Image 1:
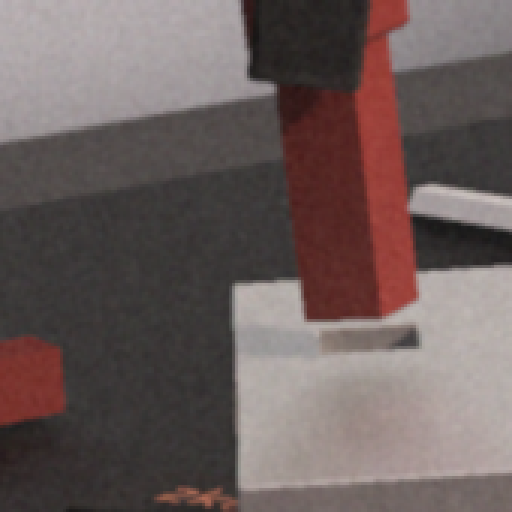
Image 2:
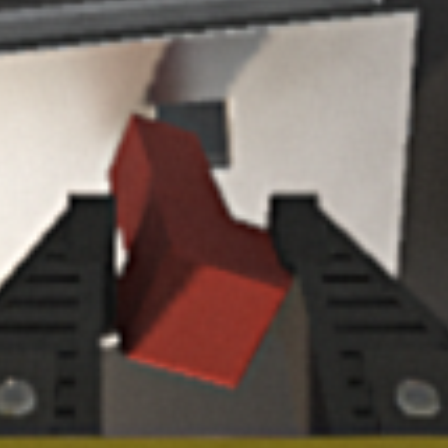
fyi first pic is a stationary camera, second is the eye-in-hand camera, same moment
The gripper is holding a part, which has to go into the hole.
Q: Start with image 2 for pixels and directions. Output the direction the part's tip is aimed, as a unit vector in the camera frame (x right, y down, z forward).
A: [-0.09, -0.48, 0.87]
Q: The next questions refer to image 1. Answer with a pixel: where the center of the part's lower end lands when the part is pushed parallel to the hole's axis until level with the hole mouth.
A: (364, 354)
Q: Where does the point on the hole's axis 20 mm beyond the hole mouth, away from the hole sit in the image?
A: (362, 206)
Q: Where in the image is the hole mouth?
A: (369, 339)
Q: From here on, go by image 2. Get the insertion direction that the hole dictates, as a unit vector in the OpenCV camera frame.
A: [-0.04, -0.54, 0.84]
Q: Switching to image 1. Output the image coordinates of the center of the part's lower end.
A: (362, 312)
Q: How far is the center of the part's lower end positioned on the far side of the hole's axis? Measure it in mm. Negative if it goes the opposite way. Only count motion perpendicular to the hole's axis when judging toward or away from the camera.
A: -9
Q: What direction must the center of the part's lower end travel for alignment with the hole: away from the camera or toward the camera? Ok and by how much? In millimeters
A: away, 9 mm
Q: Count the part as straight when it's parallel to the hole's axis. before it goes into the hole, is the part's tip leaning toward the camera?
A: yes
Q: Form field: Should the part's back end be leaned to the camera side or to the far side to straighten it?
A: The back end should be leaned 3.1° to the camera side.
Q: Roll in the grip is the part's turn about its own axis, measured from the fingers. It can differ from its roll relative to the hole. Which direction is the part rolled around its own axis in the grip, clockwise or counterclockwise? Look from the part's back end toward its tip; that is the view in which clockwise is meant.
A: clockwise
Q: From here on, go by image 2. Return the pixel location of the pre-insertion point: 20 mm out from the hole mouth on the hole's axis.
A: (207, 189)
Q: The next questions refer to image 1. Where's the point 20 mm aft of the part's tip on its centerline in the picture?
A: (345, 177)
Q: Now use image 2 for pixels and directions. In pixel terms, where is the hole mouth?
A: (194, 138)
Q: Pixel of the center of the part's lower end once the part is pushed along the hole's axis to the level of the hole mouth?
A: (147, 137)
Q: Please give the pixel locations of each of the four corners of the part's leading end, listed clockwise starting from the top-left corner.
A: (132, 113), (192, 134), (167, 190), (108, 171)
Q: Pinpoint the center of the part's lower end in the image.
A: (150, 152)
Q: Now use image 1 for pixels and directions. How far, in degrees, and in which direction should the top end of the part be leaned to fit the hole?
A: 3.7° to the right
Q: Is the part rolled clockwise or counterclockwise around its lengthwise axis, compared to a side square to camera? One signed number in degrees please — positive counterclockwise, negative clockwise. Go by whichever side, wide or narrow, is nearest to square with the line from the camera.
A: -26.5
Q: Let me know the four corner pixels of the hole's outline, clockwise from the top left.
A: (320, 330), (415, 324), (420, 347), (322, 354)
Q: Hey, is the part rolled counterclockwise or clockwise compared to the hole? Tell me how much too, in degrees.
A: clockwise, 26.9°
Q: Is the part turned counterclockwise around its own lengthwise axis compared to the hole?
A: no
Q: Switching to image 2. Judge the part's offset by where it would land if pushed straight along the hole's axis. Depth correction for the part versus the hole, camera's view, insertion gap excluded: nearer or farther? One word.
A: farther
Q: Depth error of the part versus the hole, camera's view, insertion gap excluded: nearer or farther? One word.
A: nearer
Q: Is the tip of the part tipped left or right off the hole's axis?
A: left
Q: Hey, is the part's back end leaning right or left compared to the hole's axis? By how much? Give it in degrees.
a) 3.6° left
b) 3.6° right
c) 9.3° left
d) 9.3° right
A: b
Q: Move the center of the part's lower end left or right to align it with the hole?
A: right
